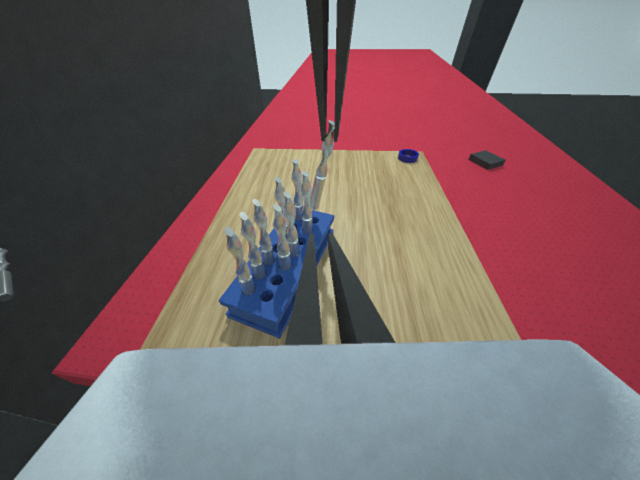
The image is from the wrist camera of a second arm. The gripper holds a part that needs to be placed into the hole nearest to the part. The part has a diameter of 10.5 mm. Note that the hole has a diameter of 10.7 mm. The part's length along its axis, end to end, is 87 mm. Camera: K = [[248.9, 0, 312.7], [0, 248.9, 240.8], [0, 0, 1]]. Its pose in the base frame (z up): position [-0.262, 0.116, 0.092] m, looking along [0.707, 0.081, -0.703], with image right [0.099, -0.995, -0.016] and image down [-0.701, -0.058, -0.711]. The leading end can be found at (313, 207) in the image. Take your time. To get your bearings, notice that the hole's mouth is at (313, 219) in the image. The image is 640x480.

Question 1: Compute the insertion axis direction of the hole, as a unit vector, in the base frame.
[0.00, 0.00, -1.00]
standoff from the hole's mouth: 17.2 mm
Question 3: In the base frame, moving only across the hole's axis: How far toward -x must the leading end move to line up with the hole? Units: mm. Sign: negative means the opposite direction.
0.0
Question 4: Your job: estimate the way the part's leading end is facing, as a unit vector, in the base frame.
[0.03, 0.19, -0.98]
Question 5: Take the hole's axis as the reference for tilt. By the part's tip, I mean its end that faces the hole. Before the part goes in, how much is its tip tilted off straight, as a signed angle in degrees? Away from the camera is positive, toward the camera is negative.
+3°
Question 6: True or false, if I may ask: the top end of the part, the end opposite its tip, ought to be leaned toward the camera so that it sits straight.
False
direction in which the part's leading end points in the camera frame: [-0.17, 0.66, 0.73]
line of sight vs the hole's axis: 50°
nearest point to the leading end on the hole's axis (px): (313, 207)
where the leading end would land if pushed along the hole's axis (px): (313, 219)
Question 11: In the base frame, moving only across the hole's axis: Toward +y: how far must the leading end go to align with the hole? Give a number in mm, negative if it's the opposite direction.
0.0
